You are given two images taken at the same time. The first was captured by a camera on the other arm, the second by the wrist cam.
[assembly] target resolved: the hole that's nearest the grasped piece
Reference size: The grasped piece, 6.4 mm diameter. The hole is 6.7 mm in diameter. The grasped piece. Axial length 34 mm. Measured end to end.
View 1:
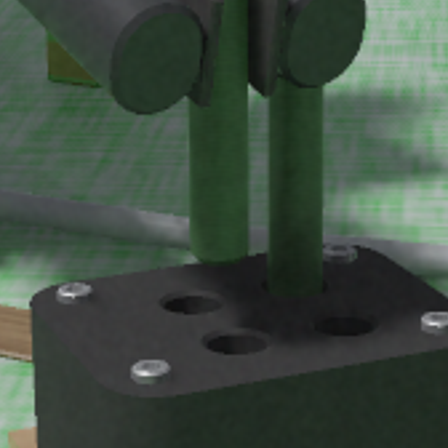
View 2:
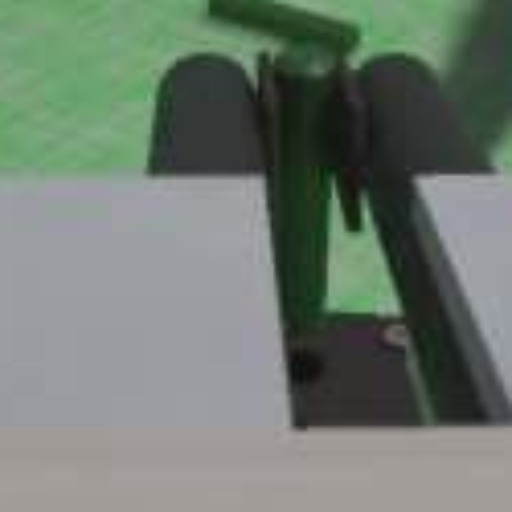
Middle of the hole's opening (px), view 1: [236, 340]
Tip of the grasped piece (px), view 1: [219, 258]
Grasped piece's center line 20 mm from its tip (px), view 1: [218, 80]
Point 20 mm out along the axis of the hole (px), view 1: [235, 165]
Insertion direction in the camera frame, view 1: [0.02, 0.94, 0.35]
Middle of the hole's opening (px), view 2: [293, 364]
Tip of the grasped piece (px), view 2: [295, 326]
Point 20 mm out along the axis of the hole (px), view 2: [298, 218]
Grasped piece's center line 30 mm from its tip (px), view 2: [303, 86]
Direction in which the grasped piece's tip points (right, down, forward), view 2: [0.00, 0.90, 0.44]
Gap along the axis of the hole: 8 mm
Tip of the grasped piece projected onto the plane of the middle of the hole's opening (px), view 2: [293, 384]
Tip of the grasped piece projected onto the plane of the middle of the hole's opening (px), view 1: [220, 329]
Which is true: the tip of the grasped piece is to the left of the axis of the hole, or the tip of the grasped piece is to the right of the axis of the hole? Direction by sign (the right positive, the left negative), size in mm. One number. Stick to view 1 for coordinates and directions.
-2
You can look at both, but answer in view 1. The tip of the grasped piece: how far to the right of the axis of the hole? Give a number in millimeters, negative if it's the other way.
-2
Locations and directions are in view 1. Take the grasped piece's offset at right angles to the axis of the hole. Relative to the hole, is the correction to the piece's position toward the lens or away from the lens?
Toward the lens
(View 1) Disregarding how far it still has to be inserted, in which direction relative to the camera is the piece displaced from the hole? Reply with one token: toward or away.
away
